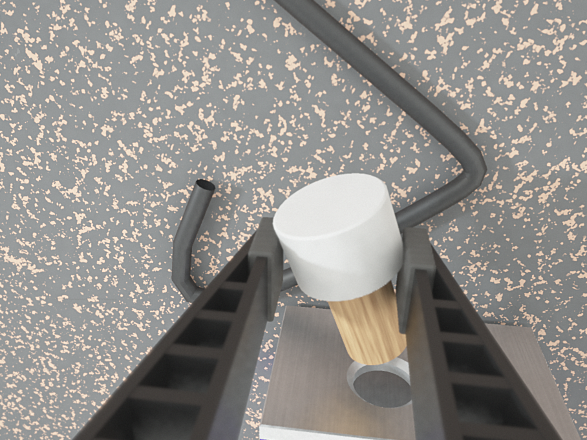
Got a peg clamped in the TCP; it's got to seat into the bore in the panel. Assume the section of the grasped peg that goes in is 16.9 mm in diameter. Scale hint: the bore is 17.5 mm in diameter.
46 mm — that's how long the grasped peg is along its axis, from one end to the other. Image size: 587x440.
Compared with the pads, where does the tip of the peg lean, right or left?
Right

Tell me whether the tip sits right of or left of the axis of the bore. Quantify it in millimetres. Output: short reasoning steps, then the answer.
Tip at (378, 344), bore at (384, 379)
Gap along the axis ≈ 12.0 mm
Pushed straight in, it lands at (374, 378)
Its miss has a component of 10.5 px left
Scale that way ≈ 3.63 px/mm
Offset = 10.5 / 3.63 = 2.9 mm
=> Left, 2.9 mm

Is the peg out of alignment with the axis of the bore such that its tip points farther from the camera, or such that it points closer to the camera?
Farther

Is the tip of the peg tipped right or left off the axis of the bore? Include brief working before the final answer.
Tip at (378, 344)
30 mm back along its center line: (347, 258)
If it were straight, that would be at (390, 249)
The difference has a component of 40.4 px left
At about 4.13 px/mm, that's 40.4 / 4.13 = 9.8 mm
Its tail end leans asin(9.8 / 30) = 19° that way, so its tip points right
=> Right

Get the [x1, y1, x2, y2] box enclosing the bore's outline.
[353, 358, 416, 402]

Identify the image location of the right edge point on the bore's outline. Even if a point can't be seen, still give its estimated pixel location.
(416, 385)

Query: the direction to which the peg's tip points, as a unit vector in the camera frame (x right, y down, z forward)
[0.34, 0.81, 0.48]

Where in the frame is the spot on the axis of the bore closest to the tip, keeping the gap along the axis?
(389, 346)
